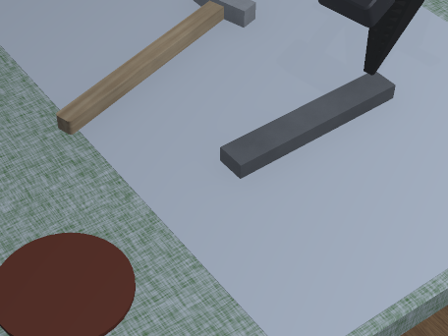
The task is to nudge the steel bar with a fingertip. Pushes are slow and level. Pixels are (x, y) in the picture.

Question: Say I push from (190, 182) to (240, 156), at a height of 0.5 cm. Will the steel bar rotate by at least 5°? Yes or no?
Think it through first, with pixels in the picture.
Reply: In the picture, it goes mostly right.
The center of mass is at (310, 121).
The push's line passes through the center of mass.
Pushing right, through the center of mass, slides it with almost no turn.
Answer: No
